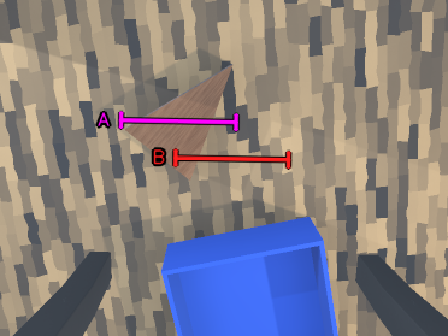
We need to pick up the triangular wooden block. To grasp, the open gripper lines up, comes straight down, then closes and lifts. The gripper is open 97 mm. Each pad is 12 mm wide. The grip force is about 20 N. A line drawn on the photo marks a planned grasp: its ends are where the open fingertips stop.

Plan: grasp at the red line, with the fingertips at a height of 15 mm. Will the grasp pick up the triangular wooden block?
No.
